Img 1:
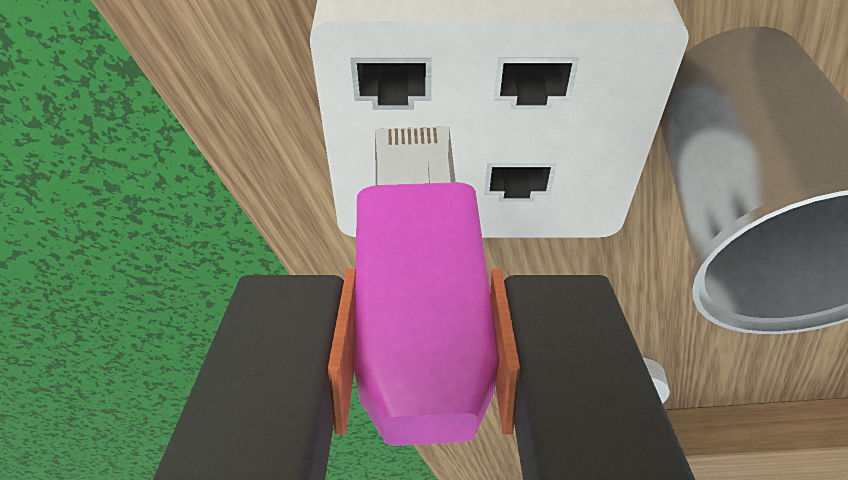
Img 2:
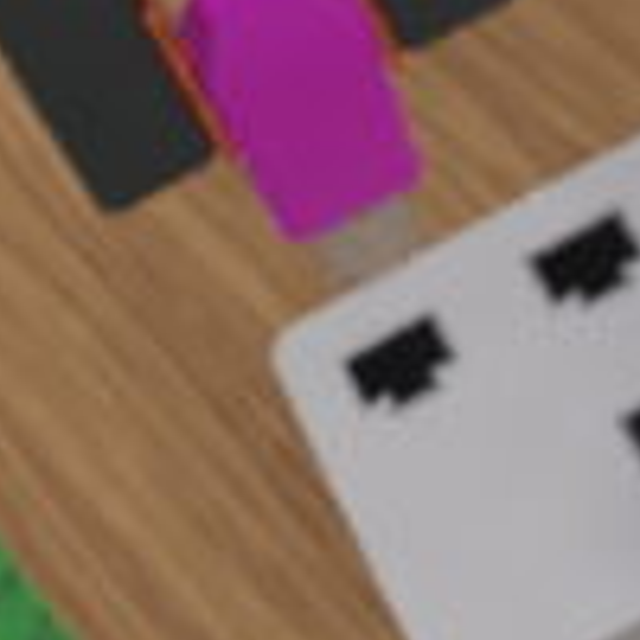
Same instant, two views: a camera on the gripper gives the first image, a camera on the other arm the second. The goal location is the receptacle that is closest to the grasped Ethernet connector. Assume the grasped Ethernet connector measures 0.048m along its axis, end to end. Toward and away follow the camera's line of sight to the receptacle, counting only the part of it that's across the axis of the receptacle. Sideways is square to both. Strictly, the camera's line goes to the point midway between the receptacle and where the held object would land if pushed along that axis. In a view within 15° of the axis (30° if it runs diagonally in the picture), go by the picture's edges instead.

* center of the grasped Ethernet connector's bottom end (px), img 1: [412, 142]
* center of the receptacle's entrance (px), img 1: [391, 79]
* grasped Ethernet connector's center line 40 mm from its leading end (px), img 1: [426, 366]
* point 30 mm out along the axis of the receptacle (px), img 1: [385, 199]
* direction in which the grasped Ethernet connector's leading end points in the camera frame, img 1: [-0.05, -0.78, 0.63]
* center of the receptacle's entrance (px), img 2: [397, 360]
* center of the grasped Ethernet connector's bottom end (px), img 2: [370, 245]
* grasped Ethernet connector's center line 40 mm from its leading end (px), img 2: [276, 32]
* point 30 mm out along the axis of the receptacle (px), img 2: [321, 236]
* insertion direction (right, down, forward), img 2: [0.09, 0.45, 0.89]
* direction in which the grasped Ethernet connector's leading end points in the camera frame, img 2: [0.04, 0.46, 0.89]
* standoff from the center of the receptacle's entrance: 20.2 mm
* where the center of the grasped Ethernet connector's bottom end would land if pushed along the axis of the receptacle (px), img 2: [417, 327]
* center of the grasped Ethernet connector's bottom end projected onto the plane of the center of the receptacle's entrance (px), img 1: [413, 66]
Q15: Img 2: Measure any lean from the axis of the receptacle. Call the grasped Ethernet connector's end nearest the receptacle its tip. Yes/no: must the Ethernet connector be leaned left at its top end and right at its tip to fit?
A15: yes
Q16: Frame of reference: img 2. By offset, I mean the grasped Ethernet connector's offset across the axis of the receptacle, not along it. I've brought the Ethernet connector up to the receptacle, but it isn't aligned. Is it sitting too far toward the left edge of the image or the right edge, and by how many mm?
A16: The right edge, 4.1 mm
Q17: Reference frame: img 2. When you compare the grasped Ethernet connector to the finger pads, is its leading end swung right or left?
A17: left
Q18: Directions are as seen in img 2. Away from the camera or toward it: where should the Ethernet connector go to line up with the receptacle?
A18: Toward it
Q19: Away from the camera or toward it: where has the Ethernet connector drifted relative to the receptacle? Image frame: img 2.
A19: Away from it
